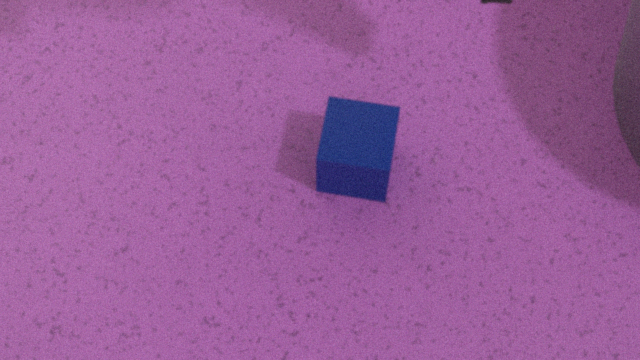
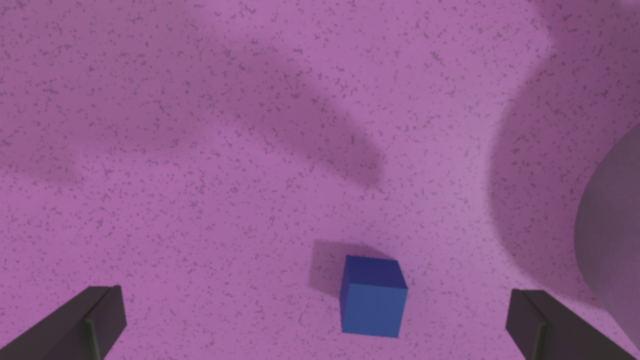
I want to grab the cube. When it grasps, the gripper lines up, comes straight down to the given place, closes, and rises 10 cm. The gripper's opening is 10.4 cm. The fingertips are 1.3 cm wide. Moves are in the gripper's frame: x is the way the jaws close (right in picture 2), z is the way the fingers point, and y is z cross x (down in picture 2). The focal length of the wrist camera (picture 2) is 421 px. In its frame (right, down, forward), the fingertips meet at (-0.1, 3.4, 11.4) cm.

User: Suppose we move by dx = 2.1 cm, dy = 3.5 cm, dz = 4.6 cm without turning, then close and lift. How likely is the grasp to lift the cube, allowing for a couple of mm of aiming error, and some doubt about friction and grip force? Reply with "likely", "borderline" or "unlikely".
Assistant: likely
